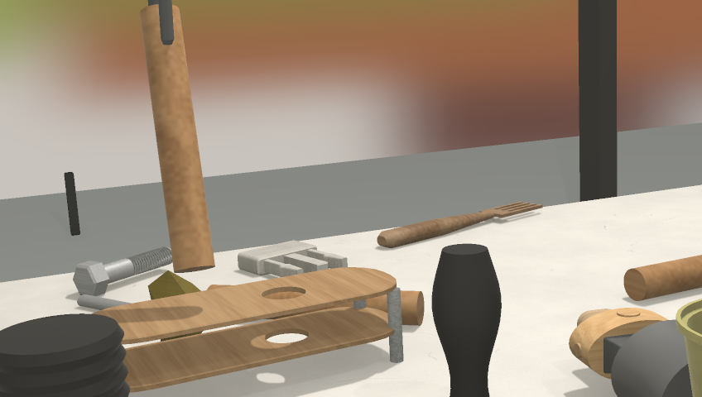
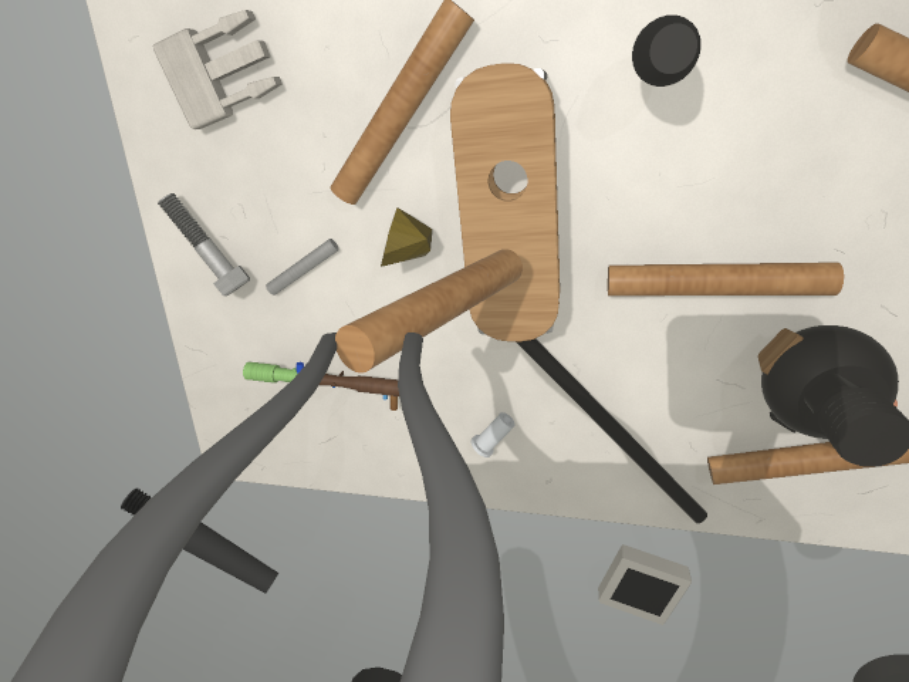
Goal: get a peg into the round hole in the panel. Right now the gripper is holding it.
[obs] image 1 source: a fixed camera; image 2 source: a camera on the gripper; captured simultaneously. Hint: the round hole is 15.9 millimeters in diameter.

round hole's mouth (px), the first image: [283, 292]
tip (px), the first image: [194, 269]
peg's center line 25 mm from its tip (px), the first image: [184, 198]
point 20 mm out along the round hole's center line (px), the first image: [279, 238]
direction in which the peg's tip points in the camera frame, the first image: [0.16, 0.97, -0.15]
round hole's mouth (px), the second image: [507, 181]
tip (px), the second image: [506, 266]
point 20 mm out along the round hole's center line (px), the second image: [501, 189]
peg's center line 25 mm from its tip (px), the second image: [476, 282]
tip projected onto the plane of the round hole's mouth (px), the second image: [510, 256]
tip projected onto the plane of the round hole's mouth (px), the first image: [198, 307]
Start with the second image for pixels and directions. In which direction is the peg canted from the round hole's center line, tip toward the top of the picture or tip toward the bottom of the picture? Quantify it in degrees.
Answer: 0°
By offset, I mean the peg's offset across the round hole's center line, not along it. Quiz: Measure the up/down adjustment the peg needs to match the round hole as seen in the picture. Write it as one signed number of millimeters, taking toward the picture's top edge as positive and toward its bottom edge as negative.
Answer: +31.3 mm
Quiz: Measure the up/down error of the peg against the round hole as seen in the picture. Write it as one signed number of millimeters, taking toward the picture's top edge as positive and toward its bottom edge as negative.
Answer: -31.3 mm
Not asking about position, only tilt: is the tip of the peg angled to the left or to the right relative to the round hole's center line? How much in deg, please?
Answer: 20° right
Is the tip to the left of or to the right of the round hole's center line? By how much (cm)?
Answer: 0.23 cm right
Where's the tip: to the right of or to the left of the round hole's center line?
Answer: right
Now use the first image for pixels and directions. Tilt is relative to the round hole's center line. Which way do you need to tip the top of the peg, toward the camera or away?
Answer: toward
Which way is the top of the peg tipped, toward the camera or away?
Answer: away
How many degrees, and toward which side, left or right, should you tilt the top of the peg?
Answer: 4 degrees, right
